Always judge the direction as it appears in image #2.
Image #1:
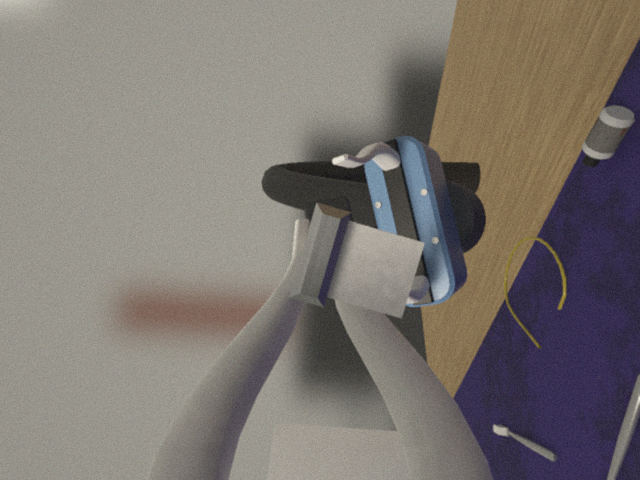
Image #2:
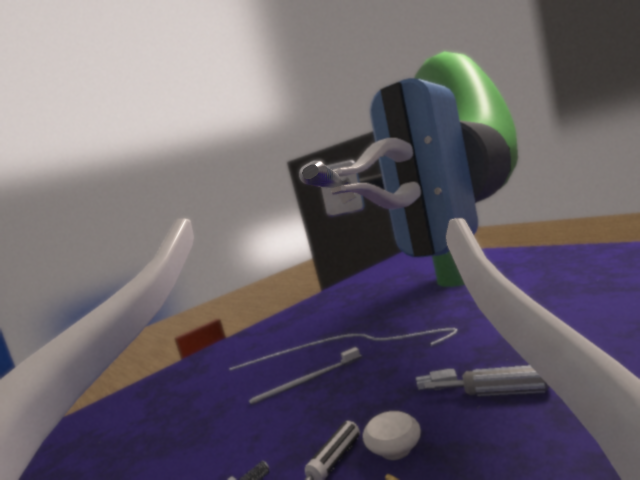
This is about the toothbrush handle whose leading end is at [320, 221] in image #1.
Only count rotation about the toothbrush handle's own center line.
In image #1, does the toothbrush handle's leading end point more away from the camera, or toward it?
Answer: Away
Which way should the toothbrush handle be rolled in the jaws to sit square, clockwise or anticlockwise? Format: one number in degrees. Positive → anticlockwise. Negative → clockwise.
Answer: -16
